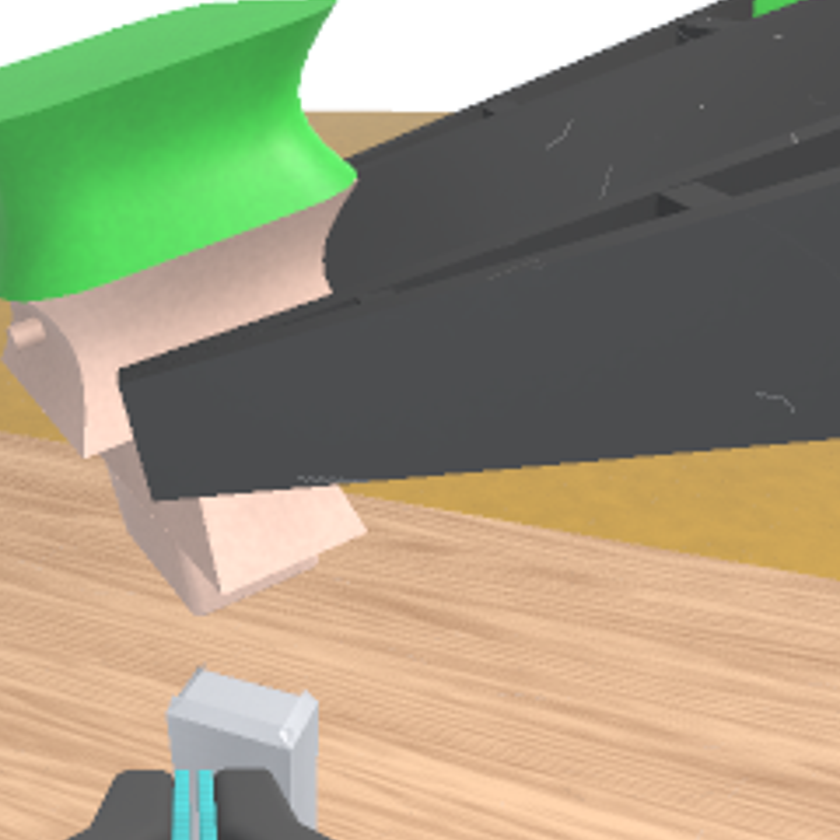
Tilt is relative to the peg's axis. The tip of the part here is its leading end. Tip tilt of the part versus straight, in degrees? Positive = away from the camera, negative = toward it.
-2.2°
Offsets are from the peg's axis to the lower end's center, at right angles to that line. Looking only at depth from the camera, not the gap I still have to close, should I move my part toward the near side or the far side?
Toward the far side.
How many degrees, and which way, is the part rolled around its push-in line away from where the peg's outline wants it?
40.6° clockwise.
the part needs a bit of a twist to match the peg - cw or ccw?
ccw
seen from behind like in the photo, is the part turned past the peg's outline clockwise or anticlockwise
clockwise
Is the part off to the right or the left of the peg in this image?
The left
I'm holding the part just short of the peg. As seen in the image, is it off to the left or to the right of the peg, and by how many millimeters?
To the left, 2 mm
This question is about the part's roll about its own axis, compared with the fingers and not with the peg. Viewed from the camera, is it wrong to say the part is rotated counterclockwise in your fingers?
No
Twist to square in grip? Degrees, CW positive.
+19.5°
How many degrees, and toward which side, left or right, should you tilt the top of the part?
8.5 degrees, right
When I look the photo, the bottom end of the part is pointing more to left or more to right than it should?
right
